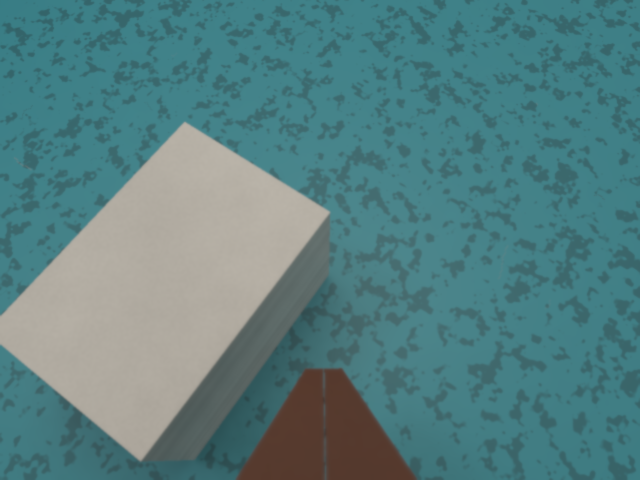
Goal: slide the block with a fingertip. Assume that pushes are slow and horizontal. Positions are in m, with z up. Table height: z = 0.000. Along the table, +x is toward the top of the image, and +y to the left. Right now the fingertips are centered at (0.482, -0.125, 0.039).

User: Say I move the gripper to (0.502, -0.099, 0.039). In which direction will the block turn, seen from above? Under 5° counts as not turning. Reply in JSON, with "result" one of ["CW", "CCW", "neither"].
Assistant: {"result": "neither"}

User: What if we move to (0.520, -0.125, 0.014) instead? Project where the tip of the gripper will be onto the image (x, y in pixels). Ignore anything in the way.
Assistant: (323, 268)
